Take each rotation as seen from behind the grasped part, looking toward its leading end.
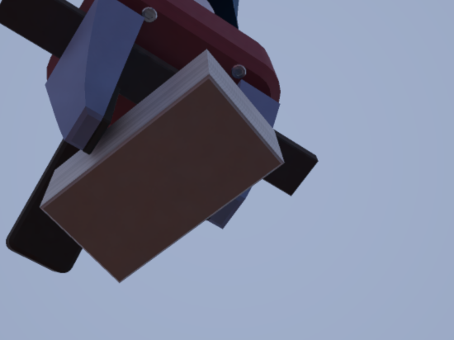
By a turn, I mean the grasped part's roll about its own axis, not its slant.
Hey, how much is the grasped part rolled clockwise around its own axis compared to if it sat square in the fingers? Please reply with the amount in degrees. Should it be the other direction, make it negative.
-18
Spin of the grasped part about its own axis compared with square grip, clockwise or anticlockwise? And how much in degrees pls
Anticlockwise, 18 deg
